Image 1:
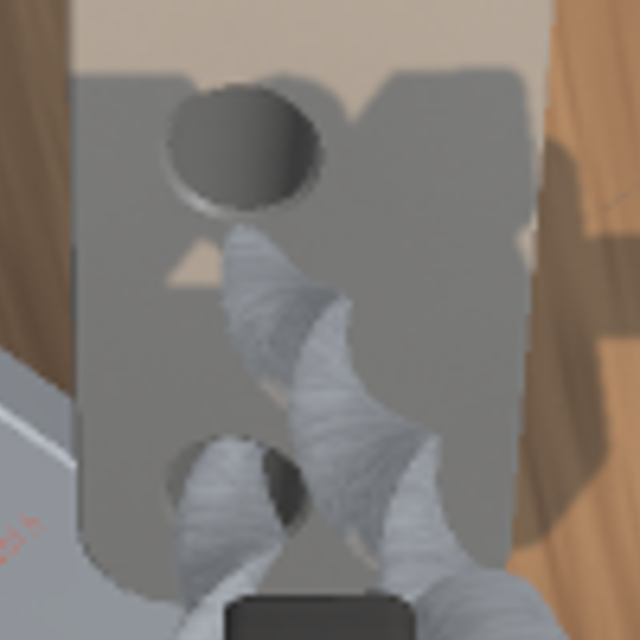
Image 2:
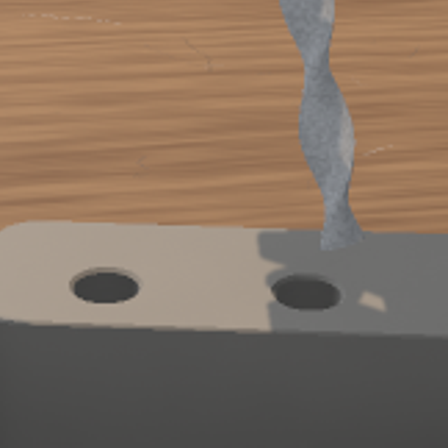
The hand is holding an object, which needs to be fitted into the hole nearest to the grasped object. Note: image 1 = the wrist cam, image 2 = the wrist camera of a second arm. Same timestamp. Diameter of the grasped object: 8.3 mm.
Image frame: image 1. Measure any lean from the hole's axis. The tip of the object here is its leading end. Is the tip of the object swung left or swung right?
It's swung left.

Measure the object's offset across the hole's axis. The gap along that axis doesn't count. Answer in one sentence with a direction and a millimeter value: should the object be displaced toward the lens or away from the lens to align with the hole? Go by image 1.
It should be displaced 5 mm toward the lens.

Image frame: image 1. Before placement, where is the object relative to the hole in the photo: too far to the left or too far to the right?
It's too far to the right.

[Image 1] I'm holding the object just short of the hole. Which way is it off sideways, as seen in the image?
Right.

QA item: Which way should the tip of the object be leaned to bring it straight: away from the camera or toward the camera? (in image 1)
The tip should be leaned 12.7° toward the camera.
